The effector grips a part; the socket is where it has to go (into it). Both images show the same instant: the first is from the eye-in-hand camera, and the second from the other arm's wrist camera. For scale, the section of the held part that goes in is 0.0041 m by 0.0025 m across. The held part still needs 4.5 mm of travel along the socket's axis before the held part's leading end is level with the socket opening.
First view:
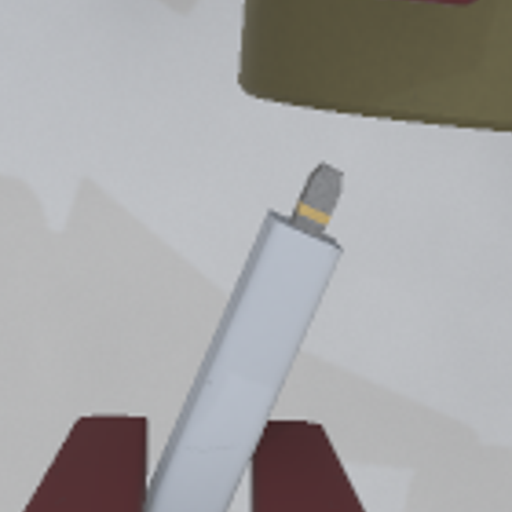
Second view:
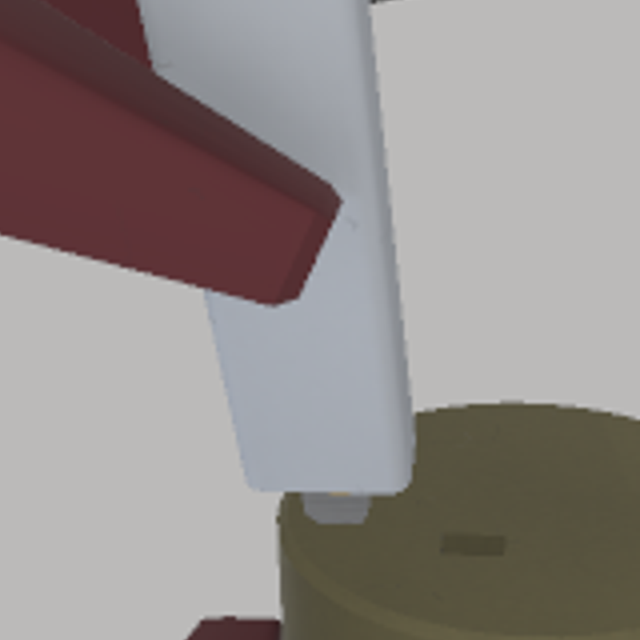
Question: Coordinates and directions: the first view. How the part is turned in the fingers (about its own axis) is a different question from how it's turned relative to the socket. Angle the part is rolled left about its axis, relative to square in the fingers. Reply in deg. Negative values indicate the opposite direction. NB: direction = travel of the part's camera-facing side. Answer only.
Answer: -1
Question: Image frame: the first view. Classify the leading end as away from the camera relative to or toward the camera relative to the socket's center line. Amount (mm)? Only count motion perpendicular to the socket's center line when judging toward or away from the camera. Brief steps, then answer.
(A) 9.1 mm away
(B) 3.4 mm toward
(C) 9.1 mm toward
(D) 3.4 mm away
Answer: The first view: leading end at [332, 167], socket at [381, 109]
The second view: leading end at [341, 515], socket at [473, 544]
Let g be the gap along the axis, d the offset away from the first view's camera, and s the offset to the right in the first view
s ≈ -3.7 mm
In the first view it looks 5.1 mm out along the axis: 1.0 g - 0.06 d = 5.1
In the second view it looks -8.9 mm across the axis (right is positive): 1.0 d - 0.06 s = -8.9
Solving: g = 4.6 mm, d = -9.1 mm
=> C
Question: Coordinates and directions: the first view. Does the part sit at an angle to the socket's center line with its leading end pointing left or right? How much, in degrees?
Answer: 18 degrees right
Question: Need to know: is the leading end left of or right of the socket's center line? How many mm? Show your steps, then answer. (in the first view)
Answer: Leading end at [332, 167], socket at [381, 109]
Gap along the axis ≈ 4.5 mm
Pushed straight in, it lands at [337, 111]
Its miss has a component of 43.6 px left
Scale that way ≈ 11.86 px/mm
Offset = 43.6 / 11.86 = 3.7 mm
=> 3.7 mm left
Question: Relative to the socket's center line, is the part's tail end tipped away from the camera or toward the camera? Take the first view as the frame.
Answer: Toward
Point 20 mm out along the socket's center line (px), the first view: [359, 331]
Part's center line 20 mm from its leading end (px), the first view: [235, 387]
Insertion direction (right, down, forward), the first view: [0.10, -0.97, -0.23]
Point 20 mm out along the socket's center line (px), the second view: [479, 283]
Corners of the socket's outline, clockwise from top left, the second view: [443, 533], [506, 536], [504, 556], [440, 554]
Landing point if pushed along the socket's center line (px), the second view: [342, 572]
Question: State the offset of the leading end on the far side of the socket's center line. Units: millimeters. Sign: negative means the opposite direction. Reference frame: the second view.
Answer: -3.8
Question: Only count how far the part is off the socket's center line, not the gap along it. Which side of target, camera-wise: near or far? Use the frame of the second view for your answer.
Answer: Near.
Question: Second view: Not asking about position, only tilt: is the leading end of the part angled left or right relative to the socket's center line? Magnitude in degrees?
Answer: 4 degrees right
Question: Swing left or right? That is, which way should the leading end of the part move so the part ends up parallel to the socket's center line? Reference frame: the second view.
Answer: Left
